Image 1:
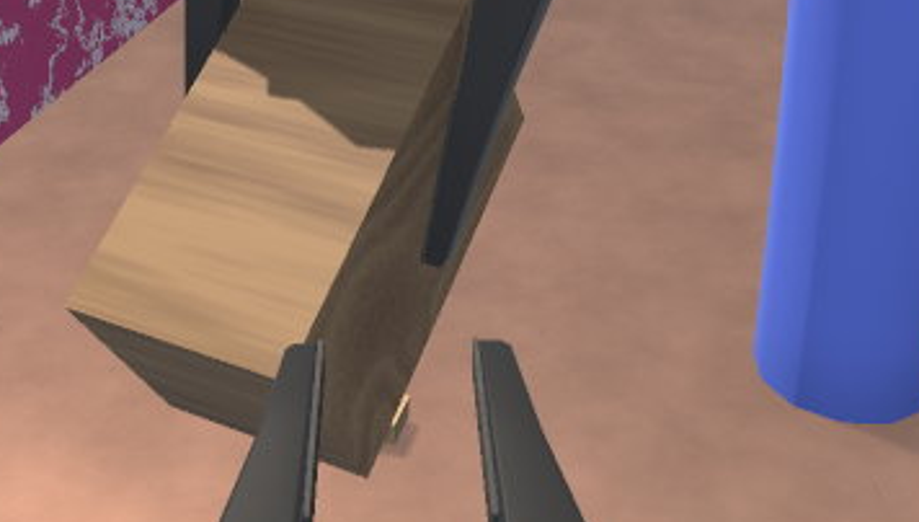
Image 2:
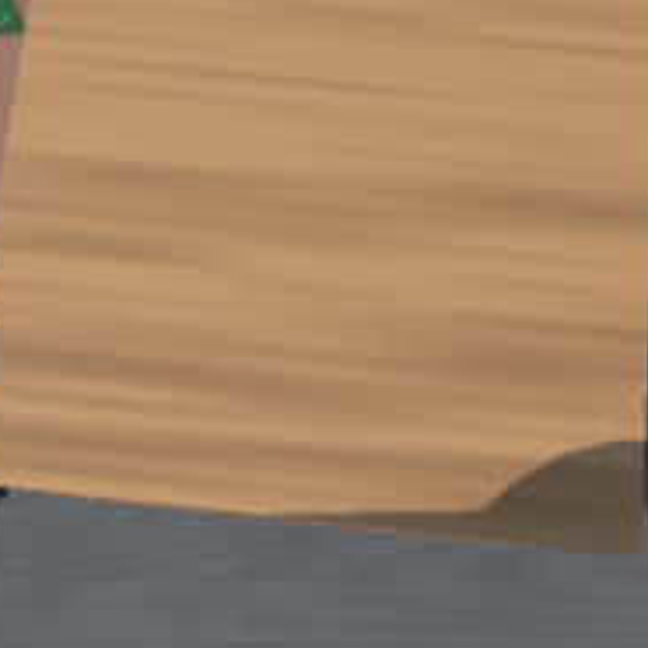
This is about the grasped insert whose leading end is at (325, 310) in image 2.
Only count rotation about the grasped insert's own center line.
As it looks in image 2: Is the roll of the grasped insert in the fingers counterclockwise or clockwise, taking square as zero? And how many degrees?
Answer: clockwise, 7 degrees
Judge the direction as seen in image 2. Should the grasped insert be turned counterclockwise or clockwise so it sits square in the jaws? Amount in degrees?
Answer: counterclockwise, 7 degrees
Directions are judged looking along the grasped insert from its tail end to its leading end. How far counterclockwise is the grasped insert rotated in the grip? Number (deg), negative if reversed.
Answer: -7
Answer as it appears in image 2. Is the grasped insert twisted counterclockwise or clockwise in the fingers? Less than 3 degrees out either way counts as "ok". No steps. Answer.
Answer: clockwise
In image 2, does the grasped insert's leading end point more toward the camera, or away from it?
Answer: away
